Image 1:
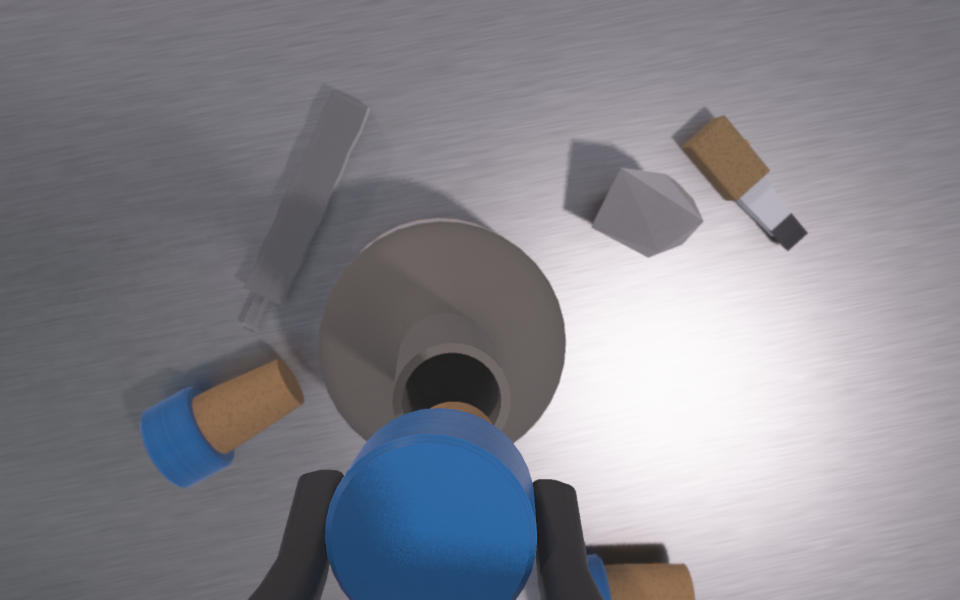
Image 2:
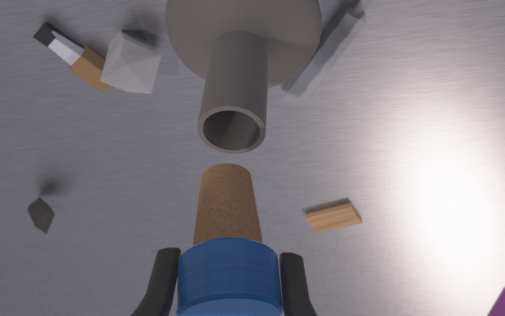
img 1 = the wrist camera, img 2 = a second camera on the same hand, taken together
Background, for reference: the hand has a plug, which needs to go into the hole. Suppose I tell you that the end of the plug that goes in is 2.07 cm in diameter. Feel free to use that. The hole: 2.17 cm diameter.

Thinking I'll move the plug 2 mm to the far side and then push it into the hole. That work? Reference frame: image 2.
No. Swing the plug's rear end 6.5° left, pivoting on its tip. Then make that move, and slide it straight in.
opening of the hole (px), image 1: [451, 401]
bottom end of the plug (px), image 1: [454, 445]
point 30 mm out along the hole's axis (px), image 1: [457, 441]
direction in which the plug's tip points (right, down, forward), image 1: [0.04, -0.11, 0.99]
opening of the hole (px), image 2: [231, 131]
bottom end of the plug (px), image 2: [226, 178]
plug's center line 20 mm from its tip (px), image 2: [227, 231]
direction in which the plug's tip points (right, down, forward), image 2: [-0.06, -0.78, 0.63]
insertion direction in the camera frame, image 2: [0.05, -0.77, 0.64]
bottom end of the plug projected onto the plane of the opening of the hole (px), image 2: [232, 126]
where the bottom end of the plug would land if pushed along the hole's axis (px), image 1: [449, 412]

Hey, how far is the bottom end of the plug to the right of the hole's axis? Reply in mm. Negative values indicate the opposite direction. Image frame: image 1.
0
